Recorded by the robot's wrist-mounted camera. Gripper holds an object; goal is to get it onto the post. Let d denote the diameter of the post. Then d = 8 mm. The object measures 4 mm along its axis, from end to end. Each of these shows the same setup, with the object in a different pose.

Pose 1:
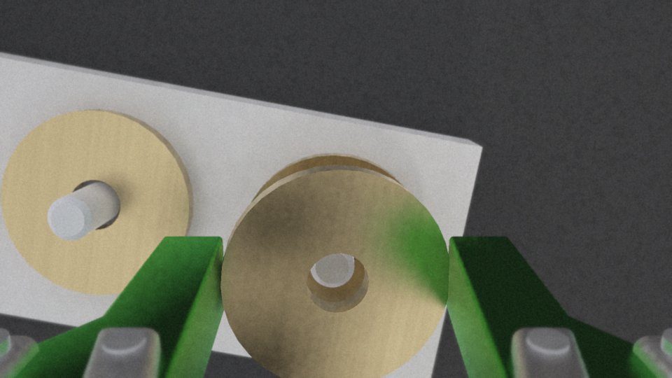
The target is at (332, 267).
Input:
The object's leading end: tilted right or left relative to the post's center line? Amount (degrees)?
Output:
7° left

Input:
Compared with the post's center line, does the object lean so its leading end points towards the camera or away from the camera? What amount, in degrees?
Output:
3° towards

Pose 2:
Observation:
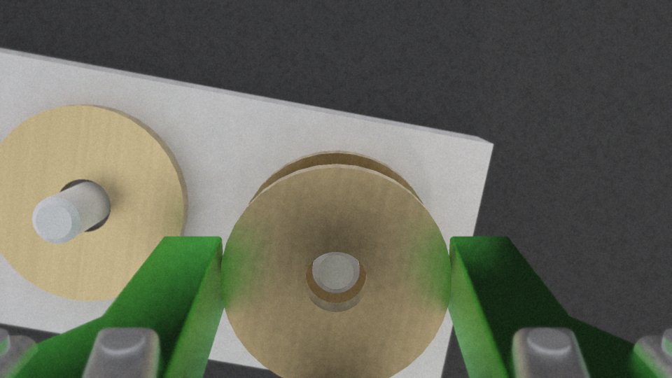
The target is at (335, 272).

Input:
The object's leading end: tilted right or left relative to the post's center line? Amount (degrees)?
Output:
0°

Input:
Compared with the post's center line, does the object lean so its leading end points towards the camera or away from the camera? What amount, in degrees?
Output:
0°

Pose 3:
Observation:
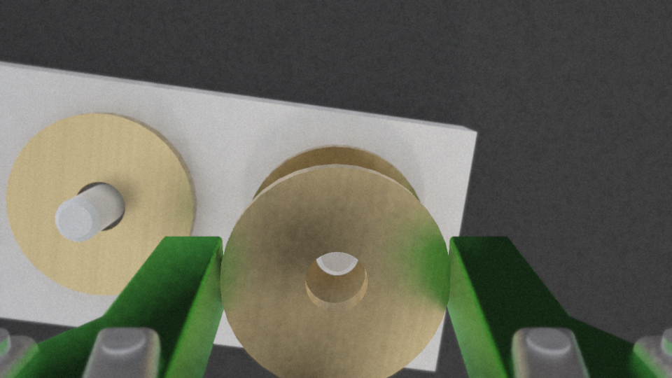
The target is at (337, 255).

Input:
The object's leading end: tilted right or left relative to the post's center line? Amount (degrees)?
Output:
2° left

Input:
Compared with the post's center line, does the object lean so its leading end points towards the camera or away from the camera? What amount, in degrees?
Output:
0°

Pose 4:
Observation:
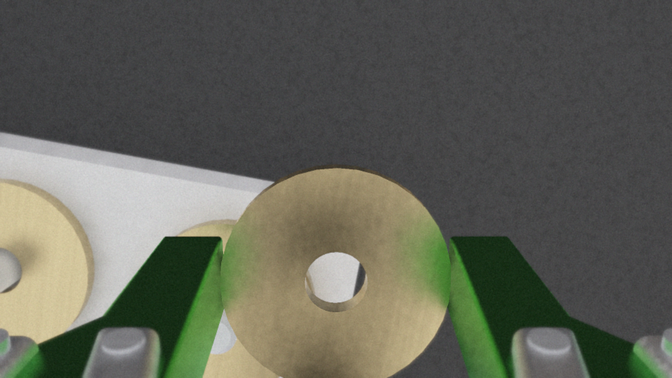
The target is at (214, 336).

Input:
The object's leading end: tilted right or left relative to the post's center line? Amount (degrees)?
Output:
1° left

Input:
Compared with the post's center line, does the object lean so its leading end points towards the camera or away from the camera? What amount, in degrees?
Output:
1° away

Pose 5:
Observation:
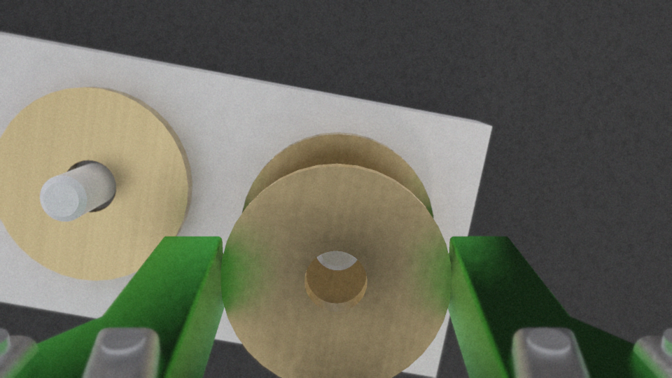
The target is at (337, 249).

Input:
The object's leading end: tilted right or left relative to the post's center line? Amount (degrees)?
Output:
1° right

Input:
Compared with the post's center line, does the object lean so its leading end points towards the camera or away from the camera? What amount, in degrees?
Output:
2° away

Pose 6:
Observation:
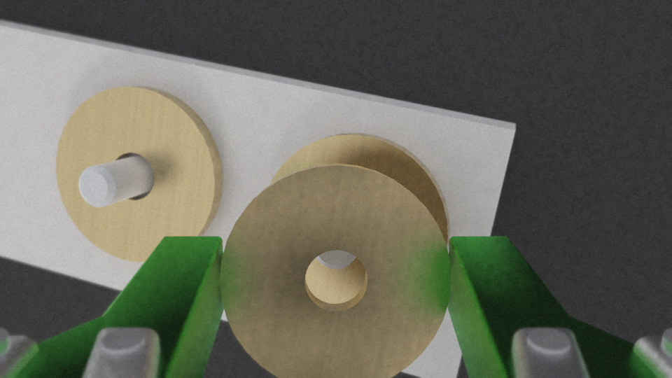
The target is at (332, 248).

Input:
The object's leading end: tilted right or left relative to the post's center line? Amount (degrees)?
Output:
17° left

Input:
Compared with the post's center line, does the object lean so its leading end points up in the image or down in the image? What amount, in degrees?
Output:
4° down

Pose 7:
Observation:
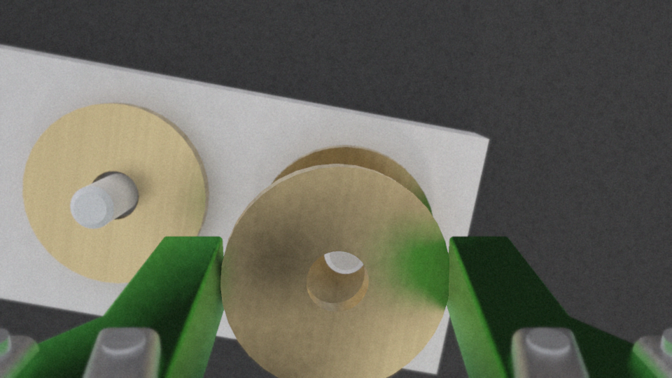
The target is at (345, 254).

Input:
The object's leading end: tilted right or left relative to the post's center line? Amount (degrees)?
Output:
6° left

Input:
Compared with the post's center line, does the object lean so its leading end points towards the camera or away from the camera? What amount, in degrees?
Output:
1° away

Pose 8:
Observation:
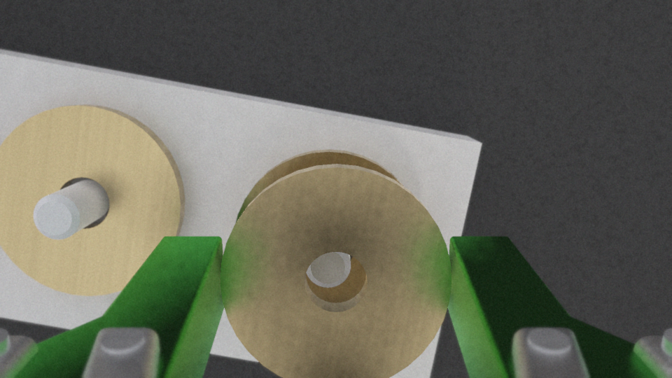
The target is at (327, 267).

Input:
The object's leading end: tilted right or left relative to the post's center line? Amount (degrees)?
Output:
0°

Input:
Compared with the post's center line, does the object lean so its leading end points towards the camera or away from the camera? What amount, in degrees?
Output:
0°
